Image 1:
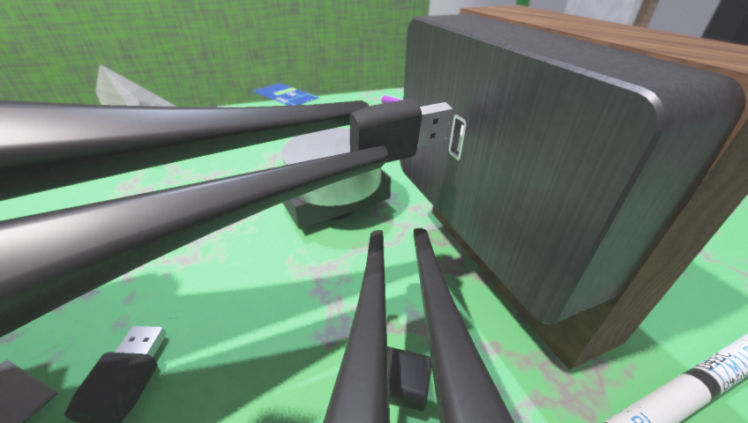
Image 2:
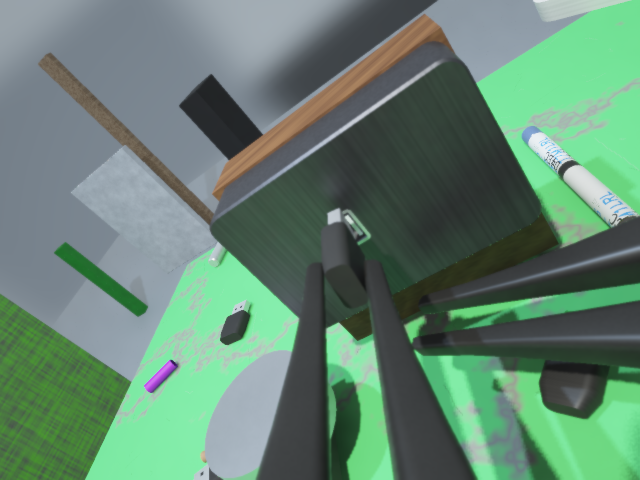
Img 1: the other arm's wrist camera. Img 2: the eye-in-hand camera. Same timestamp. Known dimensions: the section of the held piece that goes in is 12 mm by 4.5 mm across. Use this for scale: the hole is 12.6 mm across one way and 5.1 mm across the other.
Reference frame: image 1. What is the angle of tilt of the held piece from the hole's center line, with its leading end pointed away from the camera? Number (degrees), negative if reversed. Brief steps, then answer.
If it were straight, the held piece would be seen about 58° from end-on
It's seen about 58° from end-on
Its back end leans 58 - 58 = 0°
Answer: 0
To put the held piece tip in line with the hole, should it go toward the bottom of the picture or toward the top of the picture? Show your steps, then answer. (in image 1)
Leading end at (445, 121), hole at (457, 137)
Gap along the axis ≈ 5.4 mm
Pushed straight in, it lands at (460, 119)
Its miss has a component of 17.7 px toward the top of the picture
Scale that way ≈ 3.03 px/mm
Offset = 17.7 / 3.03 = 5.8 mm
Answer: down
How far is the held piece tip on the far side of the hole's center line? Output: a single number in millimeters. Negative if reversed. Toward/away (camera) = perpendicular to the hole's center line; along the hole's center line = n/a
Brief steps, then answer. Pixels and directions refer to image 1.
Image 1: leading end at (445, 121), hole at (457, 137)
Image 2: leading end at (341, 223), hole at (352, 228)
Let g be the gap along the axis, d the offset away from image 1's camera, and s the offset downward in image 1
s ≈ -5.8 mm
In image 1 it looks 2.8 mm out along the axis: 0.84 g + 0.55 d + 0.02 s = 2.8
In image 2 it looks -3.4 mm across the axis (right is positive): -0.52 d + 0.85 s = -3.4
Solving: g = 5.4 mm, d = -2.9 mm
Answer: -2.9
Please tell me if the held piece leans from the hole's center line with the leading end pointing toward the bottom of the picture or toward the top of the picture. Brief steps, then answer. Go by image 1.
Leading end at (445, 121)
30 mm back along its center line: (360, 139)
If it were straight, that would be at (359, 136)
The difference has a component of 3.6 px toward the bottom of the picture
At about 3.41 px/mm, that's 3.6 / 3.41 = 1.1 mm
Its back end leans asin(1.1 / 30) = 2° that way, so its leading end points toward the top of the picture
Answer: up
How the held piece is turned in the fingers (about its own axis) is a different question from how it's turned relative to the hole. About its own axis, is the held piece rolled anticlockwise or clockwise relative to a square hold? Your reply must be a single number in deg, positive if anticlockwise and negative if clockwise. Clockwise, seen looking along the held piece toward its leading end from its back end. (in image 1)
24
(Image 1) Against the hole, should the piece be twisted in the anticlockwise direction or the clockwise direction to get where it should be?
anticlockwise
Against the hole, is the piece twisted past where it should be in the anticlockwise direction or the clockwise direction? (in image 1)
clockwise
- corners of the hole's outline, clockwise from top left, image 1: (455, 117), (464, 123), (458, 157), (450, 151)
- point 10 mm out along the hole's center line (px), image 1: (431, 142)
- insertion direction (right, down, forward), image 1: [0.93, -0.22, 0.30]
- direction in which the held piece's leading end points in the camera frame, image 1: [0.92, -0.26, 0.29]
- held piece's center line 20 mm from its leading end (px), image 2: (344, 260)
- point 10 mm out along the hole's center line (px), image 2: (353, 244)
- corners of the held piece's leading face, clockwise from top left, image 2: (327, 213), (339, 207), (355, 234), (343, 239)
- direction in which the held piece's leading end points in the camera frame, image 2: [0.00, -0.58, 0.81]
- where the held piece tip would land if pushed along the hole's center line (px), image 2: (341, 215)
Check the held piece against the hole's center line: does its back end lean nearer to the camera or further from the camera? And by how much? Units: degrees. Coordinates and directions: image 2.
1° further
